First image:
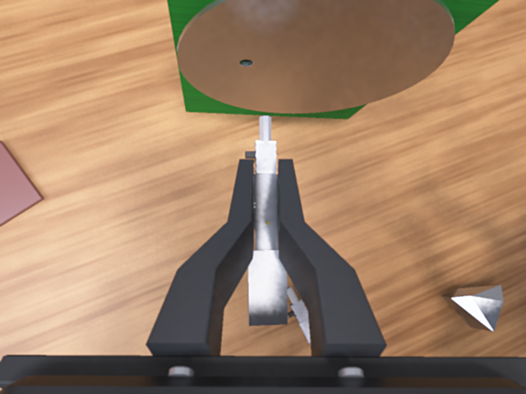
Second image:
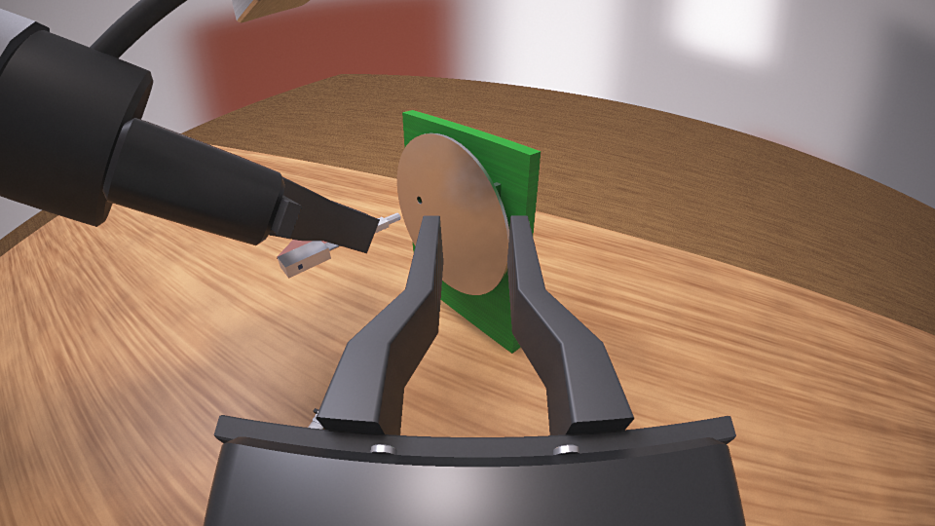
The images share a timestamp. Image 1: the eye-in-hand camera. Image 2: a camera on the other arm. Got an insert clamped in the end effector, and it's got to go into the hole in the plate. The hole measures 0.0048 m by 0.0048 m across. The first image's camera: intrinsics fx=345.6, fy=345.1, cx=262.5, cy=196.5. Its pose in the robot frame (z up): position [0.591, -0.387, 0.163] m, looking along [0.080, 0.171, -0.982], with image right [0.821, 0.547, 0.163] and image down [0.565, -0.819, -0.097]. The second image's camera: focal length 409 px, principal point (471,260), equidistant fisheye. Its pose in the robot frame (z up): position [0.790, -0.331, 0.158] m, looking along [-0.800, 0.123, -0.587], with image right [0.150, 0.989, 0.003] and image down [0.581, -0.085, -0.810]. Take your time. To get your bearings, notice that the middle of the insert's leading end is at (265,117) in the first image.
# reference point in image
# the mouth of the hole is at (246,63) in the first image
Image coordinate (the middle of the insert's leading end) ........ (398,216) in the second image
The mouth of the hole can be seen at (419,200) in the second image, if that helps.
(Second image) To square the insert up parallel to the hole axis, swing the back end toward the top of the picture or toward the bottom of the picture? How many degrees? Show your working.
Tip at (398,216)
50 mm back along its center line: (320,250)
If it were straight, that would be at (320,250)
The difference has a component of 0.0 px toward the bottom of the picture
At about 1.92 px/mm, that's 0.0 / 1.92 = 0.0 mm
Its back end leans asin(0.0 / 50) = 0° that way
Answer: 0 degrees

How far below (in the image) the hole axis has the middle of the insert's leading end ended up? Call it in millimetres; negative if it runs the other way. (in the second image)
4.3

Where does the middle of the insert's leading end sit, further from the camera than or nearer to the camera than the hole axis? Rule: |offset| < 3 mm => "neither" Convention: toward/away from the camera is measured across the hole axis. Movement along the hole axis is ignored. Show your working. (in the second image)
The second image: tip at (398,216), hole at (419,200)
The first image: tip at (265,117), hole at (246,63)
Let g be the gap along the axis, d the offset away from the second image's camera, and s the offset downward in the second image
s ≈ 4.3 mm
In the second image it looks 14.4 mm out along the axis: 0.86 g + 0.51 d - 0.01 s = 14.4
In the first image it looks 6.7 mm across the axis (right is positive): -0.9 d + 0.44 s = 6.7
Solving: g = 20.0 mm, d = -5.3 mm
Answer: nearer

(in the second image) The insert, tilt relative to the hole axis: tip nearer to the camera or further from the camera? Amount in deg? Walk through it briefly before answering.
If it were straight, the insert would be seen about 63° from end-on
It's seen about 63° from end-on
Its back end leans 63 - 63 = 0°
Answer: 0 degrees
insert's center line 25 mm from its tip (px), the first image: (265,185)
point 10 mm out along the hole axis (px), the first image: (246,89)
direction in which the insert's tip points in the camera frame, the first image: [-0.01, -1.00, 0.10]
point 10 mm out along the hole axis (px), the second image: (406,205)
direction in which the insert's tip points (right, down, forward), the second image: [0.73, -0.40, 0.55]
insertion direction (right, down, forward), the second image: [0.73, -0.40, 0.55]
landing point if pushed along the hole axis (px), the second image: (426,204)
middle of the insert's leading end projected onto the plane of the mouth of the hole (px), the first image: (264,65)
